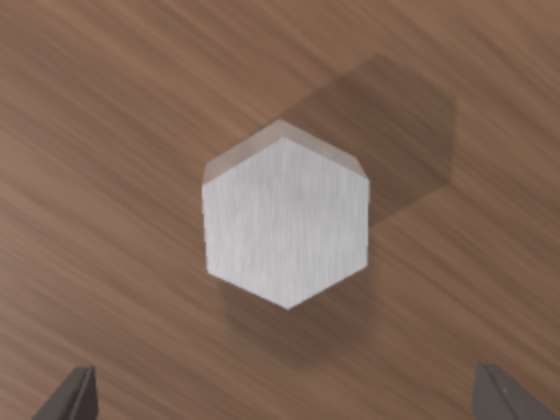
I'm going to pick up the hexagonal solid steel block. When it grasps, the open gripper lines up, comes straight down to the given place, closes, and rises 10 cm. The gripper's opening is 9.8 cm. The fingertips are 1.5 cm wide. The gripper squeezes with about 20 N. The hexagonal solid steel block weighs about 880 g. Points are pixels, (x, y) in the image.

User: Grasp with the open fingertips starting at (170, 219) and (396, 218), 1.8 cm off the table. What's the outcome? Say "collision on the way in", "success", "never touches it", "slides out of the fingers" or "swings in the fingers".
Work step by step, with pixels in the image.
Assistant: Way in: clear.
The fingers overlap it by 1.0 cm from their tips.
Width at the pads: 6.7 cm
Once gripped, the pads press on it head-on.
Weight: about 880 g
Center of mass: (283, 213), 0.1 cm horizontally from the middle of where it's gripped
The pads can hold that.
Answer: success
